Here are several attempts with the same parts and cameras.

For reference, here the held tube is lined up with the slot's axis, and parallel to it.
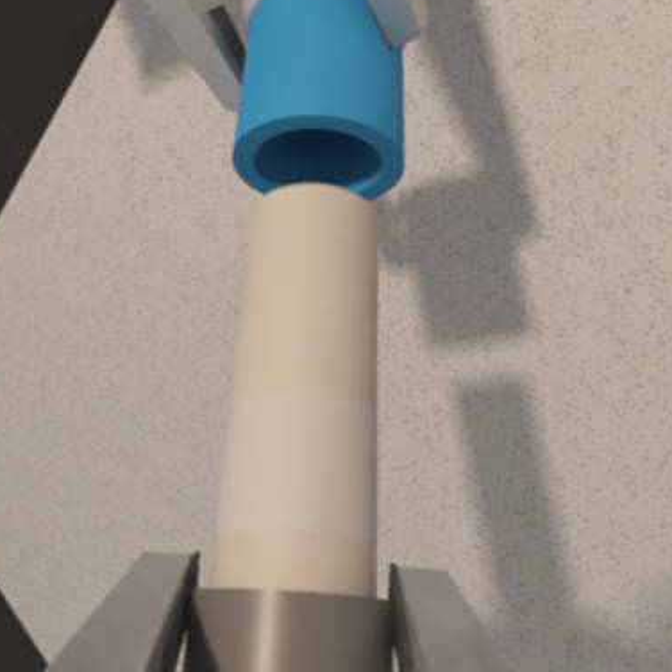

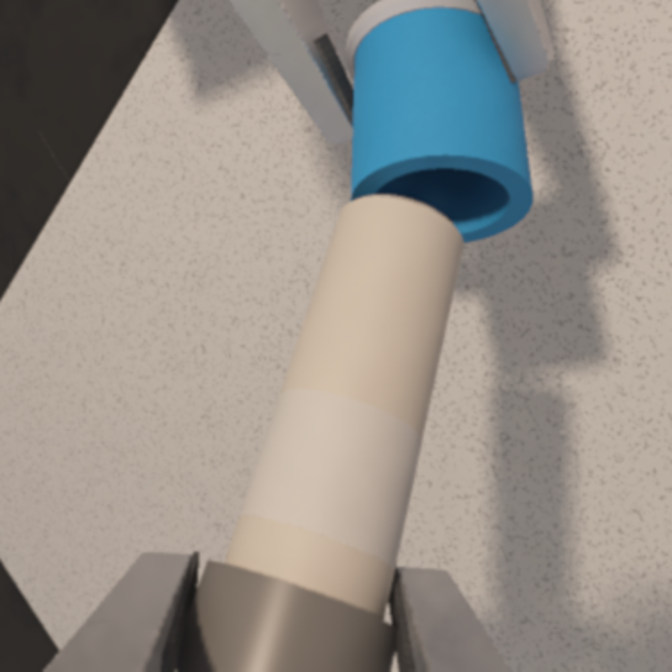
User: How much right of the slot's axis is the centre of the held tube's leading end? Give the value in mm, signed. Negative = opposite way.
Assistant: -6
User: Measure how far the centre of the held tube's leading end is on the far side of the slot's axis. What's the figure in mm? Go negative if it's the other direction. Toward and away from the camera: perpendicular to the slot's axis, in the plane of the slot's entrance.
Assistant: 1
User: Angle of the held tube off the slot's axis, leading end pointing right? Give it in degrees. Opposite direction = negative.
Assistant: 14
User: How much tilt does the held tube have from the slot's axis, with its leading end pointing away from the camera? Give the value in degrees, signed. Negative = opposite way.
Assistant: 3
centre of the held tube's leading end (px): (401, 227)
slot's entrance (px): (440, 204)
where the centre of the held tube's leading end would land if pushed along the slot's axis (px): (401, 208)
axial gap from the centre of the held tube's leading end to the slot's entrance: 3 mm

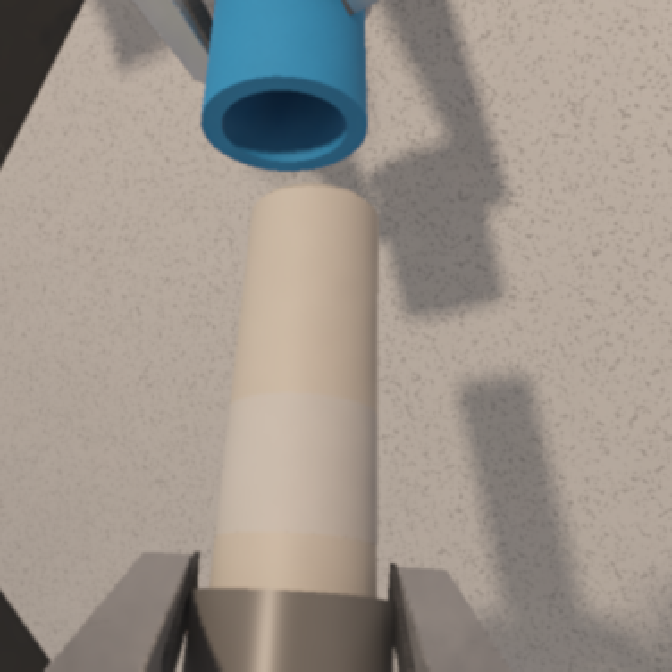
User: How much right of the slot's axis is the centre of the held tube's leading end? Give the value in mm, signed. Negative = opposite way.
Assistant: 5
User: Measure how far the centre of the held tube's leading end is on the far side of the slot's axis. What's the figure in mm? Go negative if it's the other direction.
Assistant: -1
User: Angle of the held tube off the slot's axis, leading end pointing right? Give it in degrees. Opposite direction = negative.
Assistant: 2
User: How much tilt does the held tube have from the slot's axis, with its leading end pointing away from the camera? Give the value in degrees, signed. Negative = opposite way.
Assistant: 0
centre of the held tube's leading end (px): (315, 212)
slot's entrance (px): (284, 128)
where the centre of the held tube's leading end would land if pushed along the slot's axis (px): (317, 127)
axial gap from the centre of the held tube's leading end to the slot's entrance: 15 mm
